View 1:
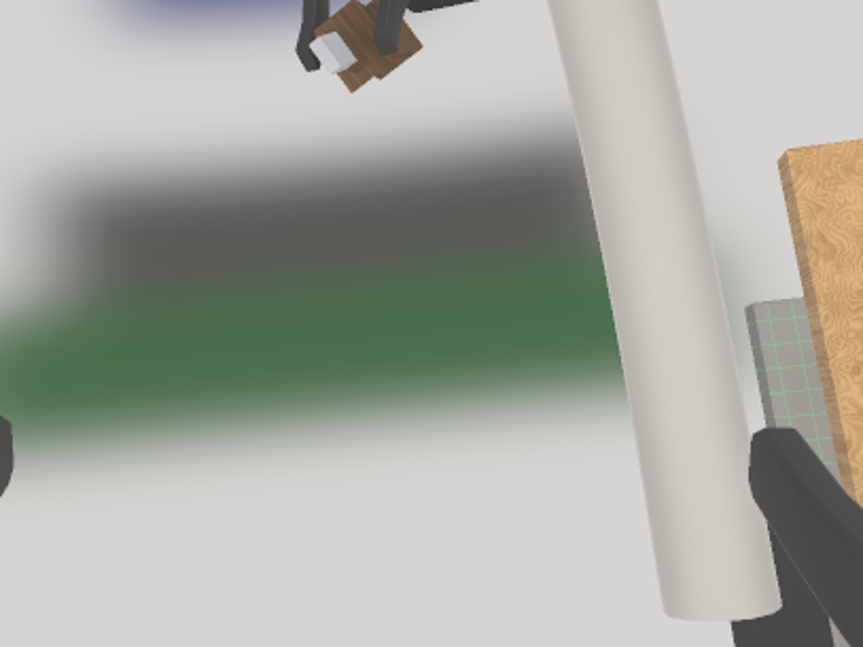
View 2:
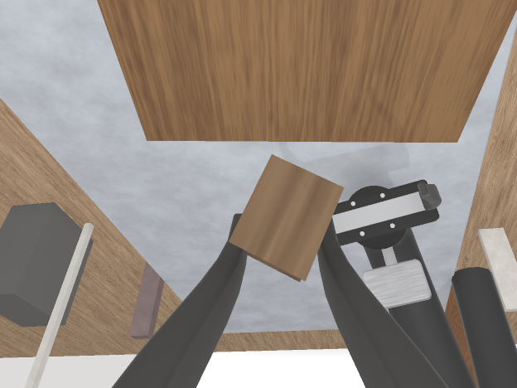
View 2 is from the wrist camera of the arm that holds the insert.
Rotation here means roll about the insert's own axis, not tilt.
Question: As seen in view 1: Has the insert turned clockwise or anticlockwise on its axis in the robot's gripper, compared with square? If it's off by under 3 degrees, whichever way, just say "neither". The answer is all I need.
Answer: Anticlockwise

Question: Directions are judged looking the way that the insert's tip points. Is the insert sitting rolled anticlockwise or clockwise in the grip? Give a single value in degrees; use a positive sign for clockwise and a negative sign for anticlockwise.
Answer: 25
